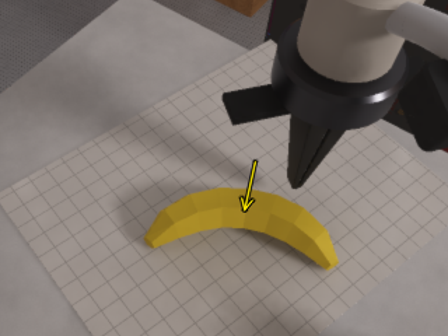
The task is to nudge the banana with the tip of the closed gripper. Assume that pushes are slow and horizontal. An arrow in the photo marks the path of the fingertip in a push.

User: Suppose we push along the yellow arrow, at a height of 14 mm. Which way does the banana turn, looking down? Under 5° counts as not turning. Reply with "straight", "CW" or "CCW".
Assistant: straight
